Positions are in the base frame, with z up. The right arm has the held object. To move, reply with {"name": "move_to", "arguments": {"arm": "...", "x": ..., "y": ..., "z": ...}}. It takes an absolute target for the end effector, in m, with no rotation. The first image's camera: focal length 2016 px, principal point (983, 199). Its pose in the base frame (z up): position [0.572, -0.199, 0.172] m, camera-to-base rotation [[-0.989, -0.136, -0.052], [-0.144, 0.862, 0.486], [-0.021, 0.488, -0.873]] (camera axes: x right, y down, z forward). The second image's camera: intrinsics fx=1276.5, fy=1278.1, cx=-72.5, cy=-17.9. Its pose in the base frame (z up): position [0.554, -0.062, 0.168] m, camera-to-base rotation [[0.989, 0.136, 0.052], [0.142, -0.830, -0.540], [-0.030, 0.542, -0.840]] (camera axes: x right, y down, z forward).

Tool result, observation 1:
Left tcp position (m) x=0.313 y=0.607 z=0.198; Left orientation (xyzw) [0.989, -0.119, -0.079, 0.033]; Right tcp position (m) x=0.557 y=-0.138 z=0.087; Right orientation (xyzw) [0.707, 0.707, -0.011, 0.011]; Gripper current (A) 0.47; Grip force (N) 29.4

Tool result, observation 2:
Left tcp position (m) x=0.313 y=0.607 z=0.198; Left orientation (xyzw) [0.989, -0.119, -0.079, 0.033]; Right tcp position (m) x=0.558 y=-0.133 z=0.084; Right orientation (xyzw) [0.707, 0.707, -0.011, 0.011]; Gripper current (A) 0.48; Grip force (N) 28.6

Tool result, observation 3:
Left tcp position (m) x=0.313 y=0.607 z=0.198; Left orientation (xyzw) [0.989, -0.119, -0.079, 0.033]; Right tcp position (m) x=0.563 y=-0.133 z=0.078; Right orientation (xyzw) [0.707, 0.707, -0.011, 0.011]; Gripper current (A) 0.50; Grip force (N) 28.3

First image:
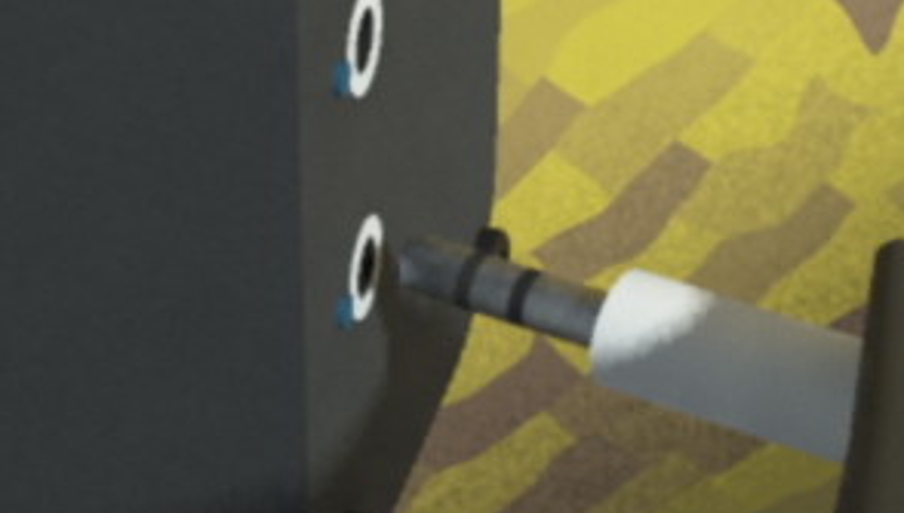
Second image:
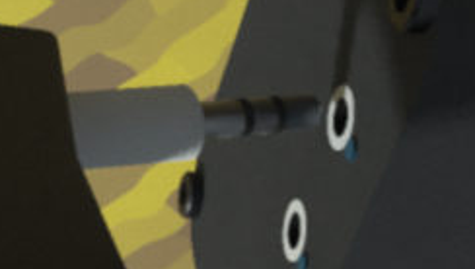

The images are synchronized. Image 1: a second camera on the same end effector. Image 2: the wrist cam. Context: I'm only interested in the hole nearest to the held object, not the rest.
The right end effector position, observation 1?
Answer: x=0.557 y=-0.138 z=0.087
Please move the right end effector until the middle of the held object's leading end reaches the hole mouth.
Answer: {"name": "move_to", "arguments": {"arm": "right", "x": 0.565, "y": -0.133, "z": 0.079}}
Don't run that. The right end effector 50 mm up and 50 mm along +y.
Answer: {"name": "move_to", "arguments": {"arm": "right", "x": 0.563, "y": -0.083, "z": 0.128}}
